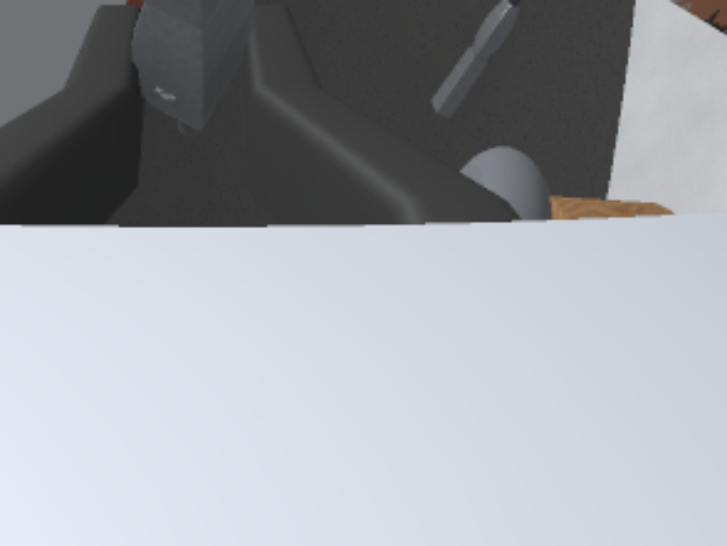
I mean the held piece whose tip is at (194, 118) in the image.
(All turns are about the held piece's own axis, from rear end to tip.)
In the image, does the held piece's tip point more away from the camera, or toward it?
away

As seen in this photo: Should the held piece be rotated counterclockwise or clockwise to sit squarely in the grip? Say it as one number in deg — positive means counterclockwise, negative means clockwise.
+30

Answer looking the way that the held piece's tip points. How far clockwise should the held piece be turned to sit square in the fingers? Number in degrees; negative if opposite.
-30

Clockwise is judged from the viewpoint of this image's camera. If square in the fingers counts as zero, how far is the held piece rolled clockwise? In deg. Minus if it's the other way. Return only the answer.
+30

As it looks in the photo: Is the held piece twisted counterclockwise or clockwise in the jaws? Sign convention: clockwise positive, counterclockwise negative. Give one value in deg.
+30
